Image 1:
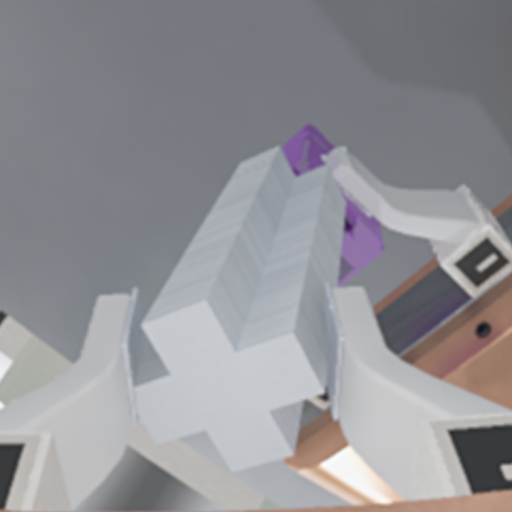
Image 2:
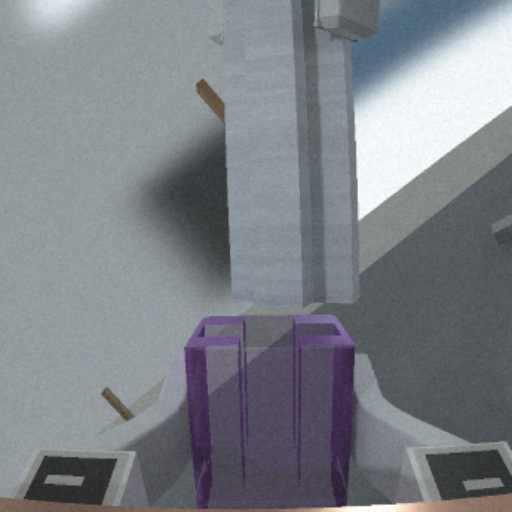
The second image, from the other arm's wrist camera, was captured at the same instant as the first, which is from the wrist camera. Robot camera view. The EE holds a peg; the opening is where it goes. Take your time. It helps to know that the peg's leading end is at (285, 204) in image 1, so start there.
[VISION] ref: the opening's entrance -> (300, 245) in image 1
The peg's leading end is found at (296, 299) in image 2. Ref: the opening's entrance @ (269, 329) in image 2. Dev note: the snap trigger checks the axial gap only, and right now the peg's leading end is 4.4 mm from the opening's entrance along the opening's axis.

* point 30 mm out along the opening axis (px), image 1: (291, 301)
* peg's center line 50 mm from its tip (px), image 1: (251, 301)
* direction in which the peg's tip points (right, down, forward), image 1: [0.17, -0.43, 0.89]
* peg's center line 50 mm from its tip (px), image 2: (288, 78)
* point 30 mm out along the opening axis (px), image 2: (267, 179)
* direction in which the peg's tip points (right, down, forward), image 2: [0.04, 0.97, 0.24]
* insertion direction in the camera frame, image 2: [0.01, 0.96, 0.27]
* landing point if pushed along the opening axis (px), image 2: (296, 318)
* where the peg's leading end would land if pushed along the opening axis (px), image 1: (286, 198)
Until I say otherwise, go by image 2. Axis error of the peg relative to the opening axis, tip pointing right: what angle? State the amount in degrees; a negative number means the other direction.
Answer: 1
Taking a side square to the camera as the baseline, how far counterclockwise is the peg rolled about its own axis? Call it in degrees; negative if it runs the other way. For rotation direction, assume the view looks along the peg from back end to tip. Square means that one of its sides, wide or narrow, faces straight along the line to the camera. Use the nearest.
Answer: -16
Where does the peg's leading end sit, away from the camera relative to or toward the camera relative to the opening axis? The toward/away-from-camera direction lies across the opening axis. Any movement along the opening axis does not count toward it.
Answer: away
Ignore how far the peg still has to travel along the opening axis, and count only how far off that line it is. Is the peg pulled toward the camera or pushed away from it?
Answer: pushed
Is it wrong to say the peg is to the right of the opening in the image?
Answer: No
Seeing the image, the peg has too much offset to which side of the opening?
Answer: The right
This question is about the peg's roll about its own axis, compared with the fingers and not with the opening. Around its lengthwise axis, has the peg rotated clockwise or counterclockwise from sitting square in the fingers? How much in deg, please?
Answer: counterclockwise, 26°
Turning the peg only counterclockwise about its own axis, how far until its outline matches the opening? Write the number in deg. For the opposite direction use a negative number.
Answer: 19
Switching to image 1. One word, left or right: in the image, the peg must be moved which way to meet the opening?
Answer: right
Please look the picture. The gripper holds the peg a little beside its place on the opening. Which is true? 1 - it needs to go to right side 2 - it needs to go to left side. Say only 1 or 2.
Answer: 1
